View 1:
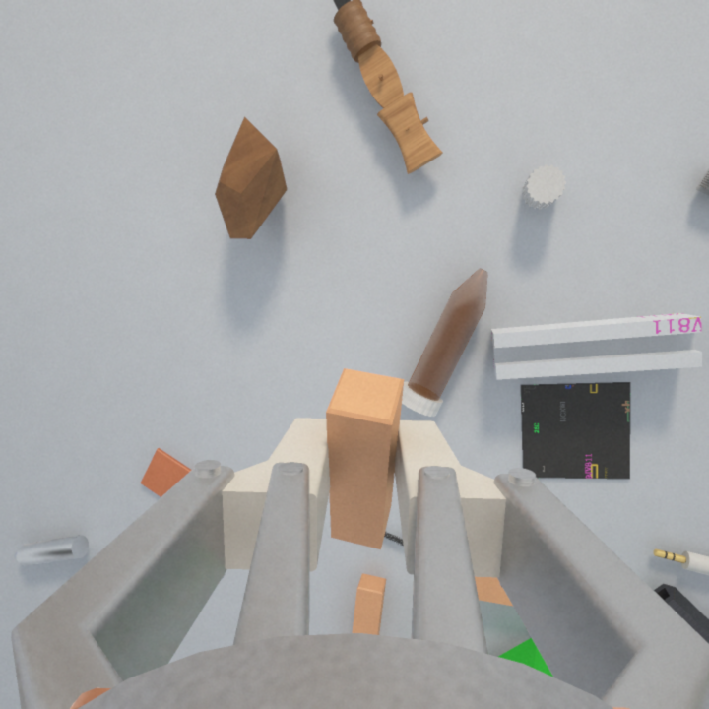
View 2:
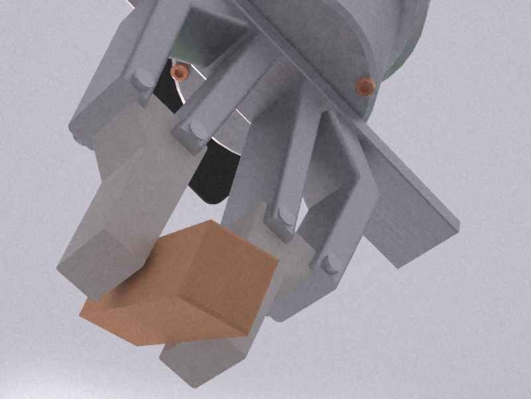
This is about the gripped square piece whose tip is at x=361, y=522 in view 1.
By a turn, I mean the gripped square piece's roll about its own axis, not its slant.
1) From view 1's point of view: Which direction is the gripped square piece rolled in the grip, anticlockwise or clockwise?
Clockwise
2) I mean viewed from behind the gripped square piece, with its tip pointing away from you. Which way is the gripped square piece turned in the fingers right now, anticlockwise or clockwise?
Clockwise
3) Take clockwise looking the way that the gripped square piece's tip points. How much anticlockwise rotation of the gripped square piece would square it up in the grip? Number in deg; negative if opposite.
13
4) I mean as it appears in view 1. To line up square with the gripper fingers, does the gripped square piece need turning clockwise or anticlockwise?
Anticlockwise
